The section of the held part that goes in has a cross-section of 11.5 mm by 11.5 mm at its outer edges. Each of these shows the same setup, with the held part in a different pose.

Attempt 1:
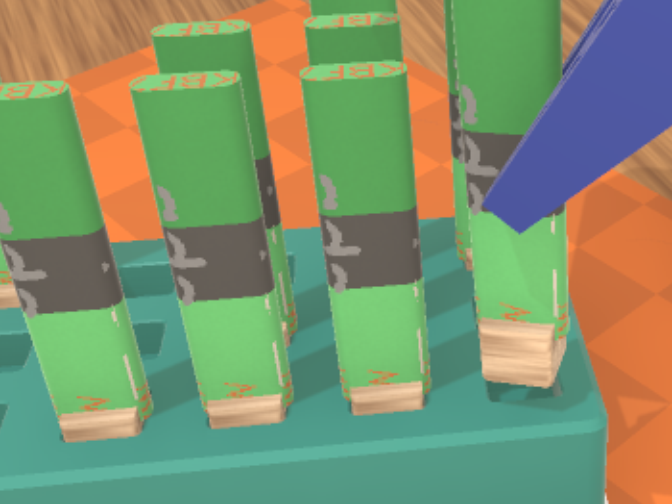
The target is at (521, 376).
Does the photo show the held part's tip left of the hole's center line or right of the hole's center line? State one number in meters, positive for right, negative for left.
0.0006
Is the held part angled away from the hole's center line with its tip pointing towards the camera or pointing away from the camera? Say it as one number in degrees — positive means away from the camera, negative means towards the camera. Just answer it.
0
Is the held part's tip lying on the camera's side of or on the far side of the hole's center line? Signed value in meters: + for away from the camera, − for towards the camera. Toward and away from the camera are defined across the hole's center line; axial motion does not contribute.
-0.0043
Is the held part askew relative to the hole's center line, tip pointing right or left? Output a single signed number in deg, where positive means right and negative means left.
2
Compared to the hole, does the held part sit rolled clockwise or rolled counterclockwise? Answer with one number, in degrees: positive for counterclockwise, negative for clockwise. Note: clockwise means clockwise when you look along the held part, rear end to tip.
-22
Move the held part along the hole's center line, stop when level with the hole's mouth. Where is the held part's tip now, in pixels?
(525, 391)

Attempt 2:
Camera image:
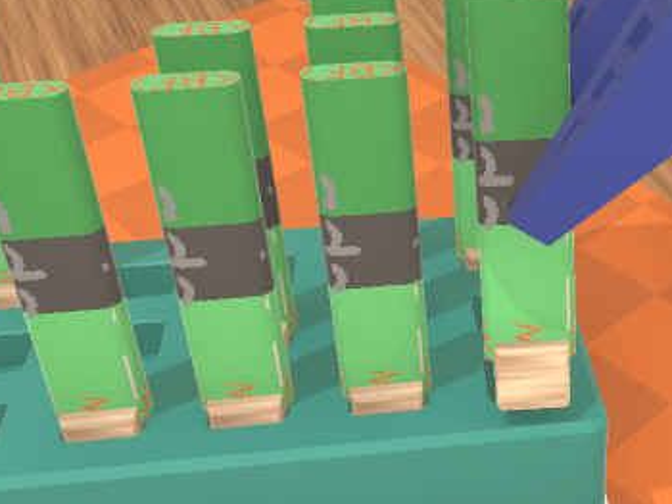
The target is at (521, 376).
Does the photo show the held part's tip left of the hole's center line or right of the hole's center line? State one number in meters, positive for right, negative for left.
0.0017
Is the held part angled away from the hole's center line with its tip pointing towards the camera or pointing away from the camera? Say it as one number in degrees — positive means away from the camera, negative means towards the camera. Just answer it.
-15
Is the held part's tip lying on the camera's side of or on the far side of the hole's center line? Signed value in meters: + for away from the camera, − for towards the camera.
-0.0080
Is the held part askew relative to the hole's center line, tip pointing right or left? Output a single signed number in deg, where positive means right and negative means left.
1
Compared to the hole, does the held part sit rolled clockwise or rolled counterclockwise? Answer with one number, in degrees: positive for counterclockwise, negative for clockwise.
-4
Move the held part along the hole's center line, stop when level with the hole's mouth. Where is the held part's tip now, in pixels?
(532, 405)

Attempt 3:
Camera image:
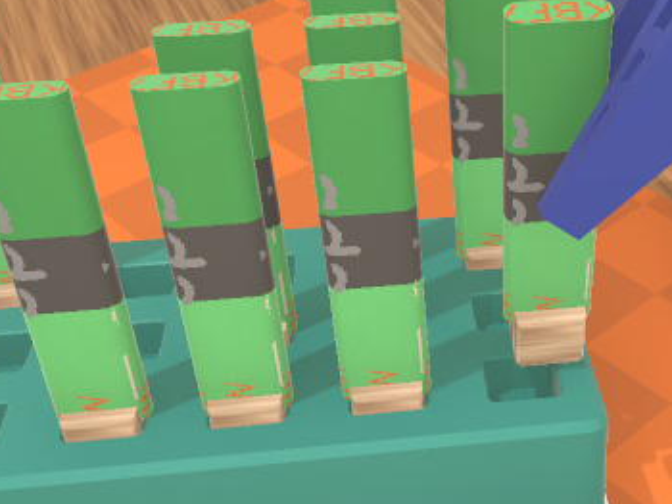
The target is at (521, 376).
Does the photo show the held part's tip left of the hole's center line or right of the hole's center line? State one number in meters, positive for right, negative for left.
0.0040
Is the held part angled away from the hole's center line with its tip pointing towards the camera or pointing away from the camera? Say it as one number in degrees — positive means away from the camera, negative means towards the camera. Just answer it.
11
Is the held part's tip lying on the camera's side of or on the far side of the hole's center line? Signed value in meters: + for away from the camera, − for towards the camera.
0.0068
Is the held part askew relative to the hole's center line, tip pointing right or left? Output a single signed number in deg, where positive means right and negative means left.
-2
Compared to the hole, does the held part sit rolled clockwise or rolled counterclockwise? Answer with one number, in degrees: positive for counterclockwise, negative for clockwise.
0
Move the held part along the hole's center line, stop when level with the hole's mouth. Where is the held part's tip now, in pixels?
(545, 352)
